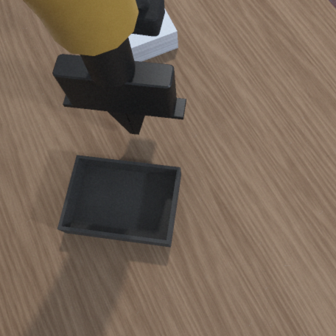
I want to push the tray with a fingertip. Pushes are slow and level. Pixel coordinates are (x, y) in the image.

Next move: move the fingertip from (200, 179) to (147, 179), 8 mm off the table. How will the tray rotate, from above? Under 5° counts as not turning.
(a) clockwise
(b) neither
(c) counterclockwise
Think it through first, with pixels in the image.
In the image, it goes mostly left.
The center of mass is at (123, 201).
The push's line passes above the center of mass.
Pushing left, above the center of mass, turns it counterclockwise.
Answer: c
